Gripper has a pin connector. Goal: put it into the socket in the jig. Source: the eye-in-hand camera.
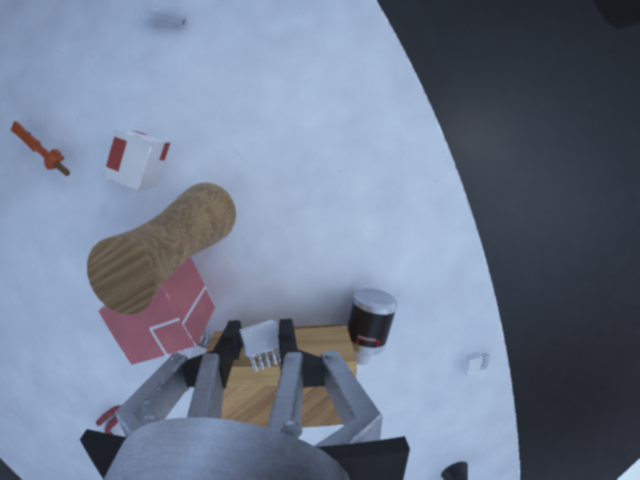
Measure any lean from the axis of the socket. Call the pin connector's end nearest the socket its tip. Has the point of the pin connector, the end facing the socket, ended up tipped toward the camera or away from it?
Toward the camera

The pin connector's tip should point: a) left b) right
a

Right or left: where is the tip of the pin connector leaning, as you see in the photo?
right

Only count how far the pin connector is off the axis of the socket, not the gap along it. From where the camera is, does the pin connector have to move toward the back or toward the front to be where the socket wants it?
back

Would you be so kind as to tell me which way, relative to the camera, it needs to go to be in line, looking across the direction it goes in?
Away from the camera

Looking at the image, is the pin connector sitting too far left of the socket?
Yes

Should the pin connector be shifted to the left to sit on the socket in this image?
No
